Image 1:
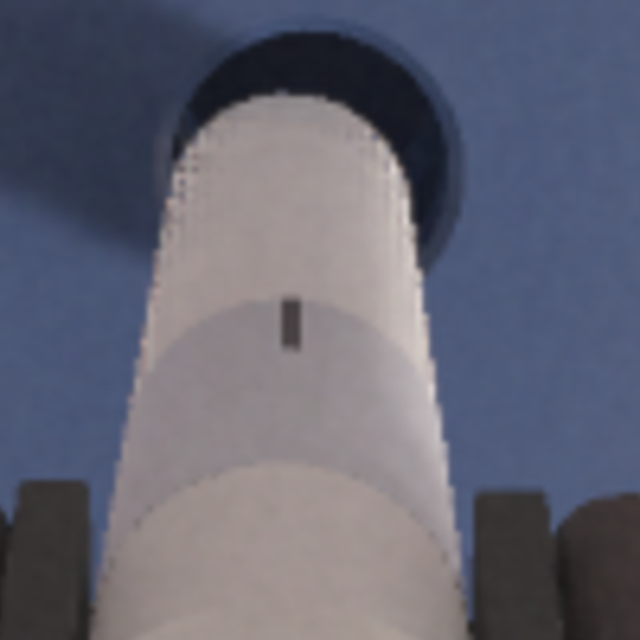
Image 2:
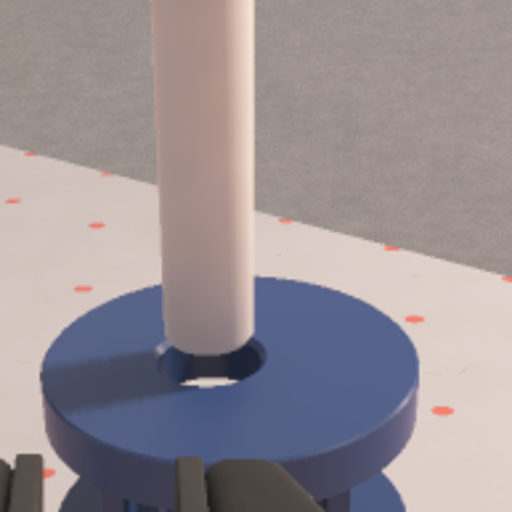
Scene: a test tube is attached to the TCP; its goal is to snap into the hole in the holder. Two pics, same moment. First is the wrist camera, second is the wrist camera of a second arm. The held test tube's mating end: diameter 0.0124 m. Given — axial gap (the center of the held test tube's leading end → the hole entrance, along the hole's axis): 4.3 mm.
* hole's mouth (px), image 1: (309, 174)
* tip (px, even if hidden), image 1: (287, 213)
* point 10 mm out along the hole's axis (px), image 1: (309, 207)
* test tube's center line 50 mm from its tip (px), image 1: (283, 433)
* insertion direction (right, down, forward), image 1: [0.00, -0.33, 0.94]
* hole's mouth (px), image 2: (209, 356)
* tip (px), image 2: (209, 335)
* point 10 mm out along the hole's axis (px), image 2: (207, 293)
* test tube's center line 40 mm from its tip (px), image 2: (202, 47)
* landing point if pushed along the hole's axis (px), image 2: (209, 362)
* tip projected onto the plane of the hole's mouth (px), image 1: (287, 198)

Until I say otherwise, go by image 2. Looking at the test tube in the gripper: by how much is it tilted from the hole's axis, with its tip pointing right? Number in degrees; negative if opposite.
0

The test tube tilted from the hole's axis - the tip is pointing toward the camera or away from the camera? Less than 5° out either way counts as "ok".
ok

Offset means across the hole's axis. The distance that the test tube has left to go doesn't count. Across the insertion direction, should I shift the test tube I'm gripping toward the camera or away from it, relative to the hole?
I should shift it away from the camera.

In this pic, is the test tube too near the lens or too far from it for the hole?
Too near
